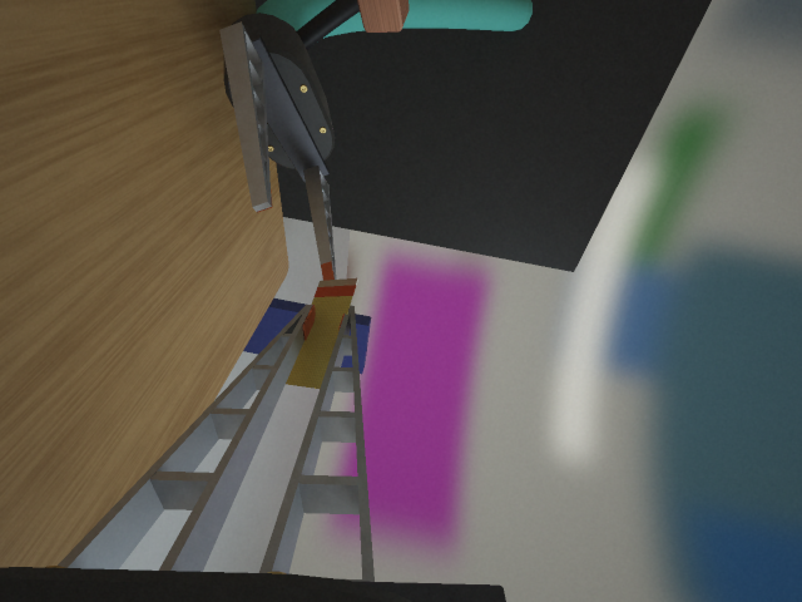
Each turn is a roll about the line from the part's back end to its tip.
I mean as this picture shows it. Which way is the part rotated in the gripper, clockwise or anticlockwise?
anticlockwise
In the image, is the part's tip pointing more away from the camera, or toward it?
away
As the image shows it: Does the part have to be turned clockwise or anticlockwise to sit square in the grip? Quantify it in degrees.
29° clockwise
